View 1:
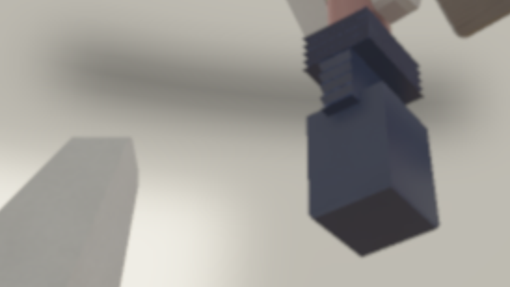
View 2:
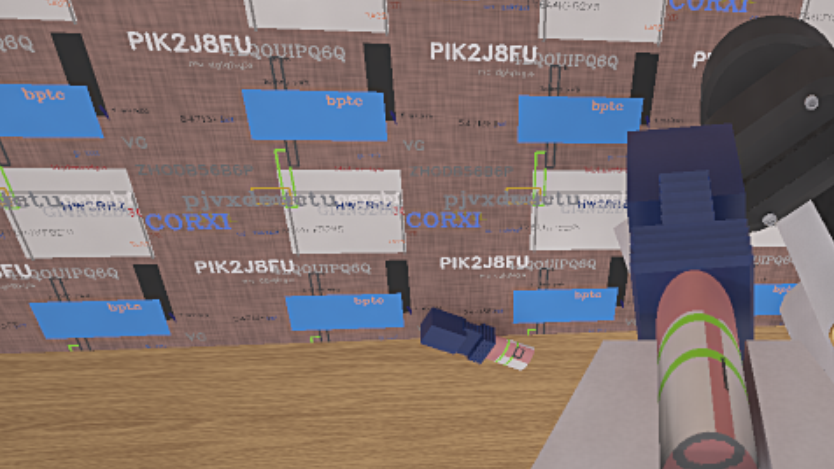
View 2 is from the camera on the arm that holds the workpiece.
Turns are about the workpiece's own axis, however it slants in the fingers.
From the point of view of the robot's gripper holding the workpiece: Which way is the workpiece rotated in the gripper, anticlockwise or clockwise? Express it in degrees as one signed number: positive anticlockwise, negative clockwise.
4.7

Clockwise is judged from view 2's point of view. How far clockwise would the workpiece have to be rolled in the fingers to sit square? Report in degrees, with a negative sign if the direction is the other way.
4.7
